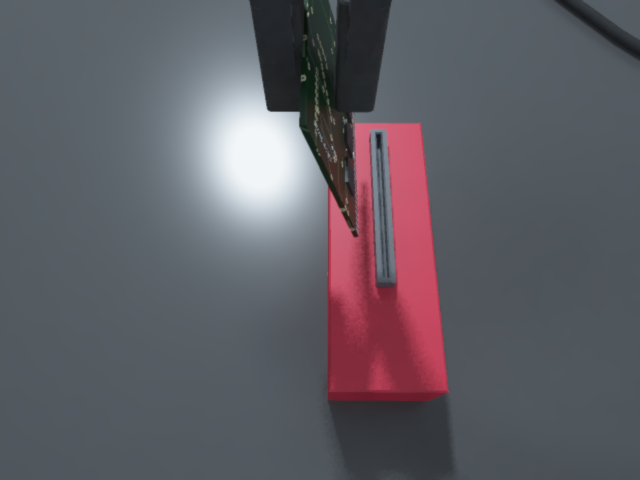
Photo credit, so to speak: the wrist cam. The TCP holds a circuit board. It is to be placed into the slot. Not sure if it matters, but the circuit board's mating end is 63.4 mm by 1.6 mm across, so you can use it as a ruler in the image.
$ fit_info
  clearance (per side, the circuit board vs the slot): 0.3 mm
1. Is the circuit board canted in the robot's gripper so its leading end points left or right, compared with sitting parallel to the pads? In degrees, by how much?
16 deg right
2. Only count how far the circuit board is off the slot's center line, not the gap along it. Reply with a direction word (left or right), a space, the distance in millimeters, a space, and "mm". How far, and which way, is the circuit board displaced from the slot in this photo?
left 13.3 mm
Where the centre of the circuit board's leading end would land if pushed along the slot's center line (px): (349, 192)
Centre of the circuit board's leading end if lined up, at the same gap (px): (391, 162)
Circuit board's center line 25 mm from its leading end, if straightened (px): (359, 106)
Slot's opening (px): (382, 199)
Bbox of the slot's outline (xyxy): [376, 134, 389, 275]
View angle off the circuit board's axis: 37 deg
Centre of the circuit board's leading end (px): (353, 154)
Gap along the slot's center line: 25.9 mm
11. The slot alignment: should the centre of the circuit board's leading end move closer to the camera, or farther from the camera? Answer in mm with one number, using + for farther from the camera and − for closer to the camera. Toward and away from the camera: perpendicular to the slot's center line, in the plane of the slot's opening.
-0.6
